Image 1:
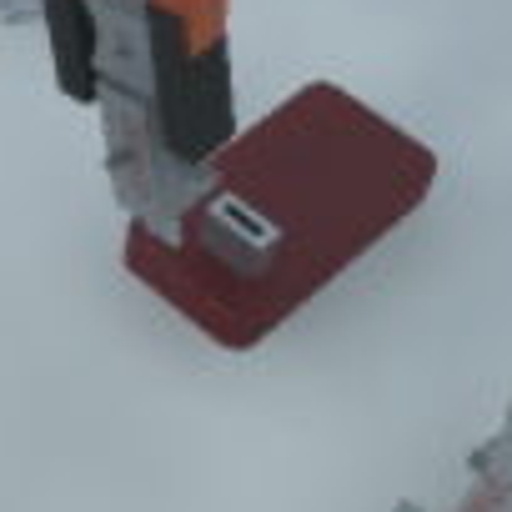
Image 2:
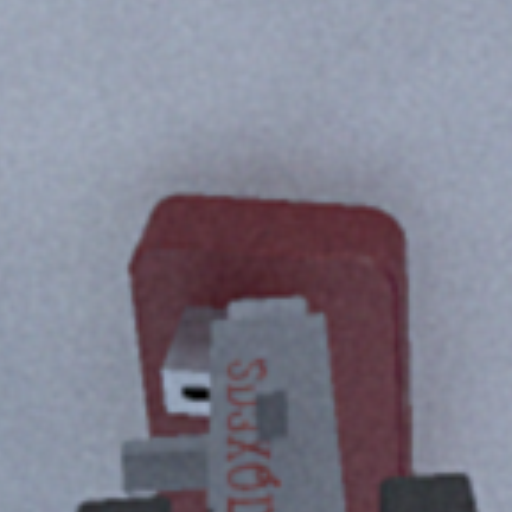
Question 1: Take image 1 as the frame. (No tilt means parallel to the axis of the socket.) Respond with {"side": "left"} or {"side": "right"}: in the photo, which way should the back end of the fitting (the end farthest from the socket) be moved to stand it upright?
{"side": "right"}

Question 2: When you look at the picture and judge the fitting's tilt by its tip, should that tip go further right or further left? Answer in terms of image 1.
The tip should go further left.

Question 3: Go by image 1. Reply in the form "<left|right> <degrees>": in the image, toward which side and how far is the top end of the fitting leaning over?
left 14

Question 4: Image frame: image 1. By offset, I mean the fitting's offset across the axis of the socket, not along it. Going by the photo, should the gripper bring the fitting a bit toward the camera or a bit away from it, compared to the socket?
A bit away from the camera, 9 mm.

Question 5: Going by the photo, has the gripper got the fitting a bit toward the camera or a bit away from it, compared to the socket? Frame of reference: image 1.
A bit toward the camera, 9 mm.

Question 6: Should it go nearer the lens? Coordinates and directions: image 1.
No

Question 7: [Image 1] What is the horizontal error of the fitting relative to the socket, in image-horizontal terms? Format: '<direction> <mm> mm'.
left 12 mm

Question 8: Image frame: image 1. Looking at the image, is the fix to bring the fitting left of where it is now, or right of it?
The fix is to bring it right.

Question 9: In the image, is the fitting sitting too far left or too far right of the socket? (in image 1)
Left

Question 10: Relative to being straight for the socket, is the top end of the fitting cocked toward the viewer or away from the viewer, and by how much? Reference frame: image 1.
Away from the viewer, 2°

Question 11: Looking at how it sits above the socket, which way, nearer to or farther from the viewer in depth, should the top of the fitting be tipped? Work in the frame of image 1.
Toward the viewer
